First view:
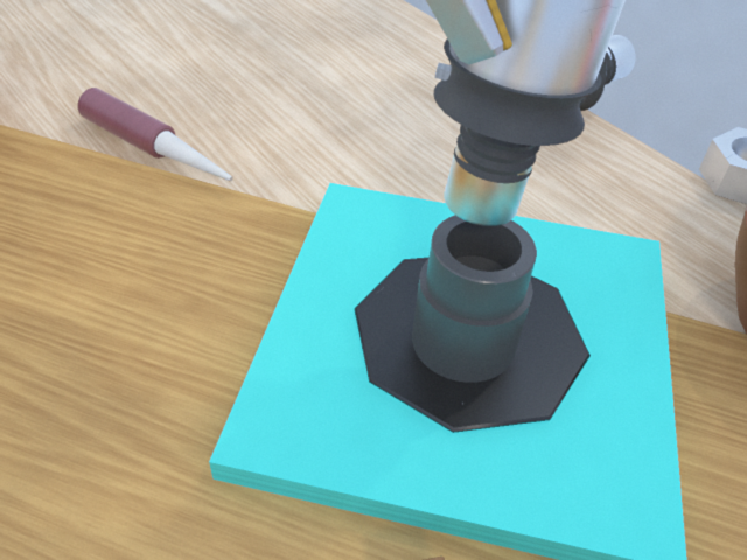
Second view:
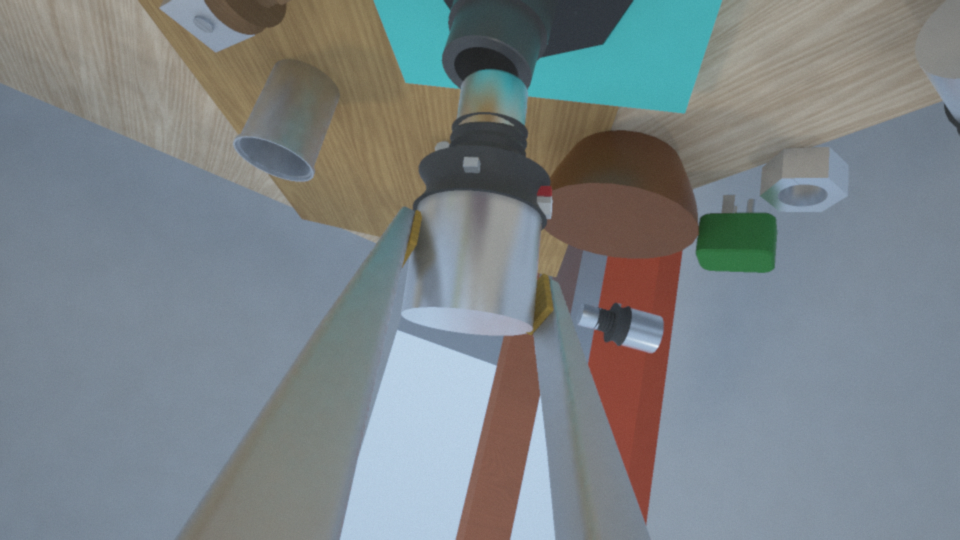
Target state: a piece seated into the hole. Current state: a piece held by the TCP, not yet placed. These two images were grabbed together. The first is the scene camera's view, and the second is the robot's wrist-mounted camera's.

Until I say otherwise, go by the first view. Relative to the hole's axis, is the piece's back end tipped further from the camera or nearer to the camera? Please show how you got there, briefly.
Tip at [479, 205]
50 mm back along its center line: [530, 34]
If it were straight, that would be at [512, 41]
The difference has a component of 12.0 px further from the camera
At about 1.96 px/mm, that's 12.0 / 1.96 = 6.1 mm
Its back end leans asin(6.1 / 50) = 7° that way, so its tip points nearer to the camera
Final answer: further
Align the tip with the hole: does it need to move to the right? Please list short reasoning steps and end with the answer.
Tip at [479, 205], hole at [484, 244]
Gap along the axis ≈ 9.6 mm
Pushed straight in, it lands at [474, 230]
Its miss has a component of 12.2 px to the left
Scale that way ≈ 3.46 px/mm
Offset = 12.2 / 3.46 = 3.5 mm
Final answer: yes
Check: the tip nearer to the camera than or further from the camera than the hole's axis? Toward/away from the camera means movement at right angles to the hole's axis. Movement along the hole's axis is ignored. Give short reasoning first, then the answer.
The first view: tip at [479, 205], hole at [484, 244]
The second view: tip at [494, 89], hole at [486, 71]
Let g be the gap along the axis, d the offset away from the first view's camera, and s the offset to the right in the first view
s ≈ -3.5 mm
In the first view it looks 10.8 mm out along the axis: 0.75 g + 0.67 d + 0.01 s = 10.8
In the second view it looks 4.2 mm across the axis (right is positive): 0.95 d + 0.31 s = 4.2
Solving: g = 9.5 mm, d = 5.6 mm
Final answer: further
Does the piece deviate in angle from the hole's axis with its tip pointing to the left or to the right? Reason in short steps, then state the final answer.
Tip at [479, 205]
50 mm back along its center line: [530, 34]
If it were straight, that would be at [512, 41]
The difference has a component of 16.4 px to the right
At about 4.24 px/mm, that's 16.4 / 4.24 = 3.9 mm
Its back end leans asin(3.9 / 50) = 4° that way, so its tip points to the left
Final answer: left
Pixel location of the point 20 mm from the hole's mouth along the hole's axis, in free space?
[495, 190]
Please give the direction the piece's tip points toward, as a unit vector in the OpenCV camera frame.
[-0.15, 0.76, 0.63]
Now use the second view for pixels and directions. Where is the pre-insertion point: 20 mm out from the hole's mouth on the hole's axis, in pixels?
[471, 121]
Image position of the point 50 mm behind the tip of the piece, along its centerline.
[476, 238]
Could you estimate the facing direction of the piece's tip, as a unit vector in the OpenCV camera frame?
[0.11, -0.96, 0.28]
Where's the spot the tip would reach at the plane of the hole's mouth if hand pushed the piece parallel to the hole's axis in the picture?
[501, 65]
